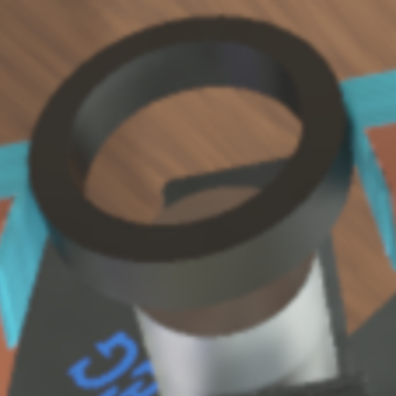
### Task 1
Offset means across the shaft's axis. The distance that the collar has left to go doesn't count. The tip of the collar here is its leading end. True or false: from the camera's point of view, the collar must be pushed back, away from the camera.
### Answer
False
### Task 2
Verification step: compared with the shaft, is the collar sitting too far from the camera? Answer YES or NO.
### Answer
YES
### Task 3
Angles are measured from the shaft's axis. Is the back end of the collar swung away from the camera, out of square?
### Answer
No
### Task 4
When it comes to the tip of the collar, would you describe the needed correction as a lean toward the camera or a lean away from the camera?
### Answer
Toward
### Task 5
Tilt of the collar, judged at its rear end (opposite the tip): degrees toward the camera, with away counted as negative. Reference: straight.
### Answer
4.9°
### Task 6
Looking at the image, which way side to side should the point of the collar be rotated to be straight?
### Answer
Left
